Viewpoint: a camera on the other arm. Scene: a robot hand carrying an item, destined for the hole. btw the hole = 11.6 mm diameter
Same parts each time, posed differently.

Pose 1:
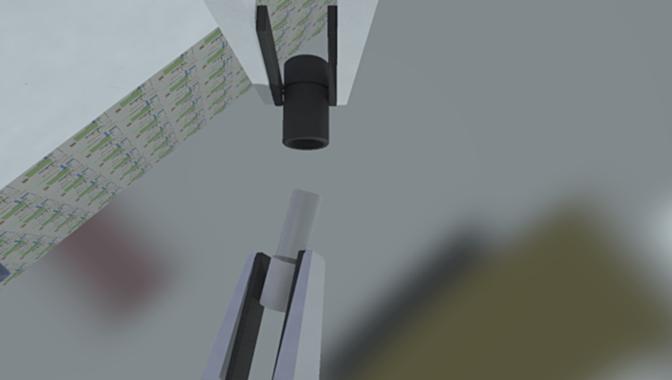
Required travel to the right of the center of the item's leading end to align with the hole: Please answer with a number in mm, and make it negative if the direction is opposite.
-1.0

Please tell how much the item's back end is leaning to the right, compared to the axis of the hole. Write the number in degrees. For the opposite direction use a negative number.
-14

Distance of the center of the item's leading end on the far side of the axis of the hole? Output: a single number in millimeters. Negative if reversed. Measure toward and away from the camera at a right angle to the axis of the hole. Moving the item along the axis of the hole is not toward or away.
1.4

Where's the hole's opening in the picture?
(305, 144)

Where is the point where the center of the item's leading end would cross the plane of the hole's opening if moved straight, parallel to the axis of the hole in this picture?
(309, 145)

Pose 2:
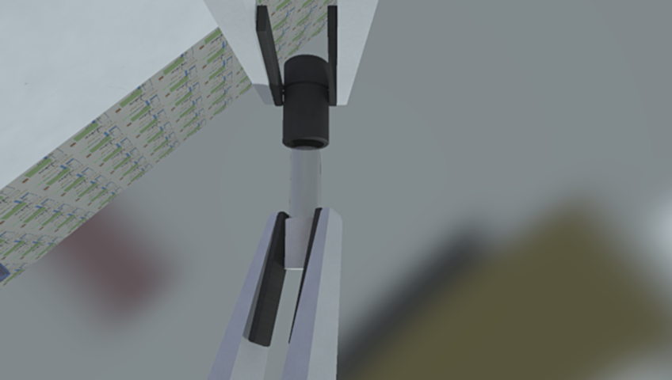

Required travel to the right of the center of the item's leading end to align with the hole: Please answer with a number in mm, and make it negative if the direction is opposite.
0.0

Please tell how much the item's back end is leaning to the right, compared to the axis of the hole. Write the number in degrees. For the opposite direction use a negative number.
0

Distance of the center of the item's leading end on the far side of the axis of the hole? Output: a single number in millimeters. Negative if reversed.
0.0

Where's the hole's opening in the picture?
(305, 144)

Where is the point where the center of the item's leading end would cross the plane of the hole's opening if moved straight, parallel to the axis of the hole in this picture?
(305, 144)

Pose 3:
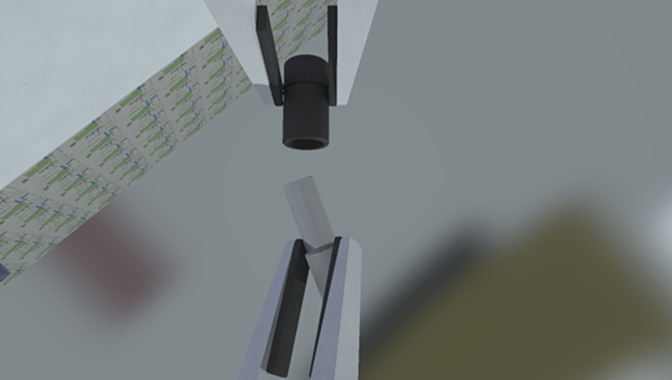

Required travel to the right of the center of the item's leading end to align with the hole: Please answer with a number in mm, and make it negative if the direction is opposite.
2.5

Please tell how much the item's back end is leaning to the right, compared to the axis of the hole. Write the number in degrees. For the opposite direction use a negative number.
21

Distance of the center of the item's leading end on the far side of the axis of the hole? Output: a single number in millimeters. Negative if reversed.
-3.5

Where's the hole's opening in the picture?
(305, 144)

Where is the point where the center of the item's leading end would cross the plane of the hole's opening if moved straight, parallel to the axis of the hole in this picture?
(297, 140)

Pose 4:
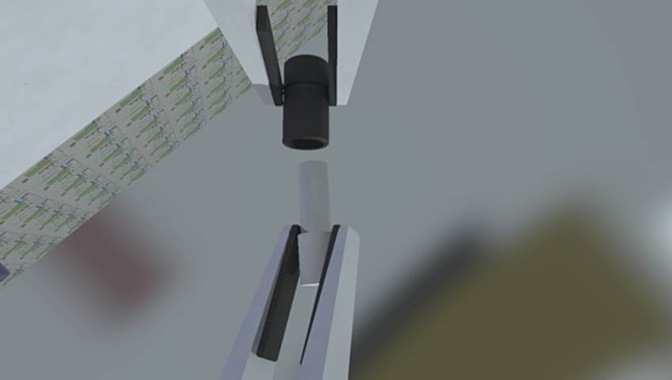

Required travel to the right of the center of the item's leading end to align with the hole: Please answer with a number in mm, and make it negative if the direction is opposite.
-2.3

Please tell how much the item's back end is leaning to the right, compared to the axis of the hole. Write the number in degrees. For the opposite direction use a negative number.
4

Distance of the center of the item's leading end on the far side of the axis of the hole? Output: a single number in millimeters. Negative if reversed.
0.1

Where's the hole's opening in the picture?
(305, 144)

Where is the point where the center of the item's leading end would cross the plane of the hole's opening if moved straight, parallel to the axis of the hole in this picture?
(313, 144)

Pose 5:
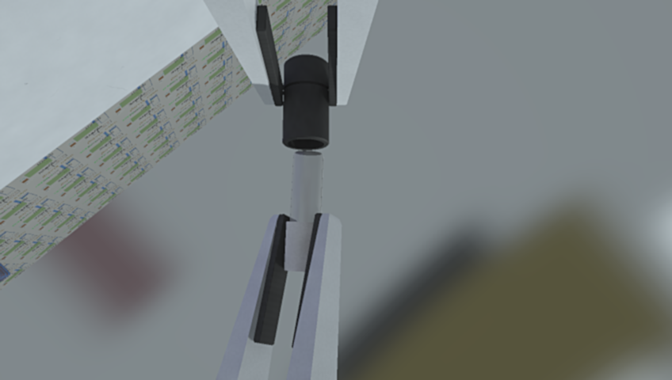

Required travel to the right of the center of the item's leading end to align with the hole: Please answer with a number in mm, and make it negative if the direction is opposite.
-0.9

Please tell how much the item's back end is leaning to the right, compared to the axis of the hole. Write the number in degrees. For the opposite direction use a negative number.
-2

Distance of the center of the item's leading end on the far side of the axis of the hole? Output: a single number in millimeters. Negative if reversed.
1.8

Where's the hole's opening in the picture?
(305, 144)

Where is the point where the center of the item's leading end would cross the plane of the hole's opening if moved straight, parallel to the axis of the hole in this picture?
(308, 145)

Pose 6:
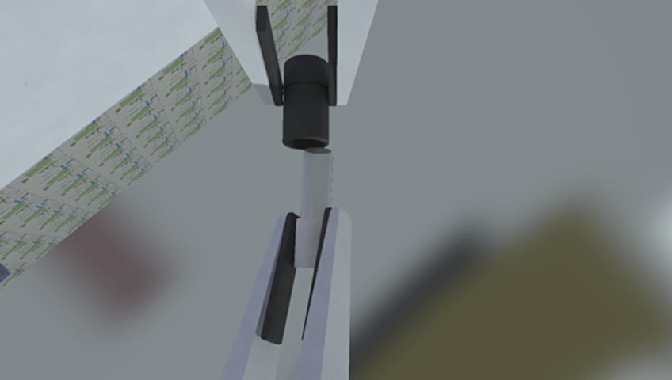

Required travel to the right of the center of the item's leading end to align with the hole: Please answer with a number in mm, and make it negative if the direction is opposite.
-4.0

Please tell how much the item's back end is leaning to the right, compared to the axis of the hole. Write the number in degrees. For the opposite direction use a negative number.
-2

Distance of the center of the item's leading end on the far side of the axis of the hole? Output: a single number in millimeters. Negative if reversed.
1.8

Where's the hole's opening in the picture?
(305, 144)

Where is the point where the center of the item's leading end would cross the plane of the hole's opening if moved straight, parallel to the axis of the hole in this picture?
(318, 146)

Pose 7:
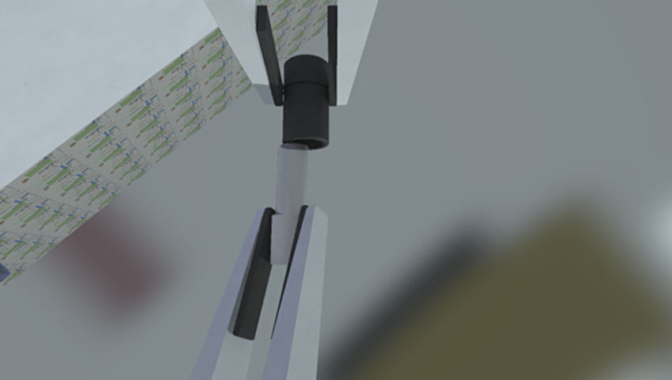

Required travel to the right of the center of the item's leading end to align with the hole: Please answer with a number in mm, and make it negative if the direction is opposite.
3.8

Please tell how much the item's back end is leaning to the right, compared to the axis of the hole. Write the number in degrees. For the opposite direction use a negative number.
-1

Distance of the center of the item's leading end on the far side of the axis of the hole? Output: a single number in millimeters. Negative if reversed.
0.7

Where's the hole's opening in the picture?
(305, 144)

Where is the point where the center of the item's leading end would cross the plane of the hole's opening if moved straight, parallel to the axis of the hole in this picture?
(293, 144)
